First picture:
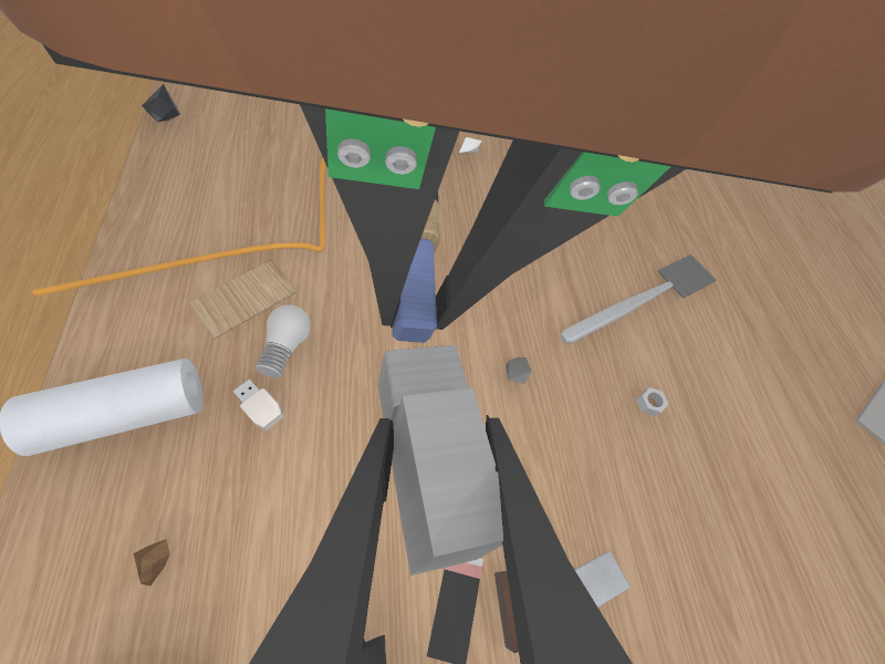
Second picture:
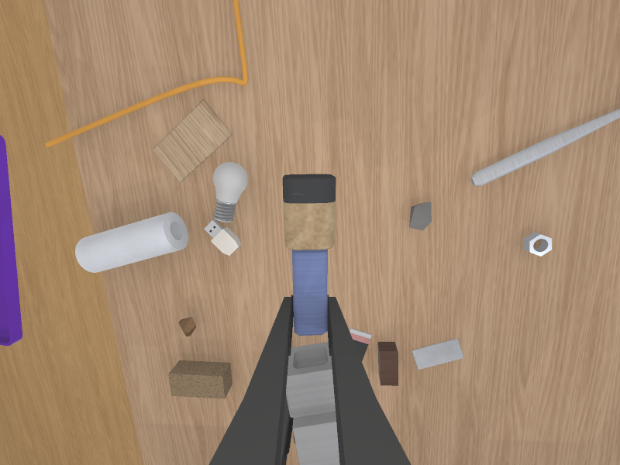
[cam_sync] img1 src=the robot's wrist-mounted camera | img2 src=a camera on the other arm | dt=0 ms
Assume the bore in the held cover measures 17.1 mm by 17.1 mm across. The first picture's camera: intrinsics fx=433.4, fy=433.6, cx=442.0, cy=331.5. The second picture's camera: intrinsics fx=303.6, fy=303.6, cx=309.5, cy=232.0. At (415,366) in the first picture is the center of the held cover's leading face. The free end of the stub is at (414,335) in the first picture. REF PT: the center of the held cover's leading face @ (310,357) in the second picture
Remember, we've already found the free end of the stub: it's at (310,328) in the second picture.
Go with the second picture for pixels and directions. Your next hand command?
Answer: Tilt the held cover's back end 9° left and 8° away from the camera, pivoting on its leading end. Turn it 2° clockwise, as seen from its back end. Shift the held cover 3 mm away from the camera. Then push it straight on.
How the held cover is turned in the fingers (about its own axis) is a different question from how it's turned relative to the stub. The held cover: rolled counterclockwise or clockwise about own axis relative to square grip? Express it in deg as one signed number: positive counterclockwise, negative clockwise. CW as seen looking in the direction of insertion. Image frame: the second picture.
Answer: -12
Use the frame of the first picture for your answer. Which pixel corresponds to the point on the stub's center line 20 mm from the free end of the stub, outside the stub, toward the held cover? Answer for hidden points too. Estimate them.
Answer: (414,383)
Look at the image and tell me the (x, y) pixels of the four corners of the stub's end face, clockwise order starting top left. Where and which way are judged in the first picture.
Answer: (402,327), (432,329), (425,343), (396,340)
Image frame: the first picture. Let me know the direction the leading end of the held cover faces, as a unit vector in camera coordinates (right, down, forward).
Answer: [-0.22, -0.82, 0.53]
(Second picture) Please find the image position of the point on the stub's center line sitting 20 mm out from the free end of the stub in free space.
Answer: (310,363)
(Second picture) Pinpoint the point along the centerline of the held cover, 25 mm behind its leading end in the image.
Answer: (318,403)
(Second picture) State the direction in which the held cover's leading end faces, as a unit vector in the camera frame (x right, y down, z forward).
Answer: [-0.17, -0.98, -0.12]
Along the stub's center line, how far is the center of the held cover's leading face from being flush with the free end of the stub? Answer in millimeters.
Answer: 14 mm
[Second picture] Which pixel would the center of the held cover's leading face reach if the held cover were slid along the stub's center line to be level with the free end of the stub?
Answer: (310,331)
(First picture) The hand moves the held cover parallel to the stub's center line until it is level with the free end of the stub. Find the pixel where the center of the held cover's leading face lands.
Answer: (415,332)
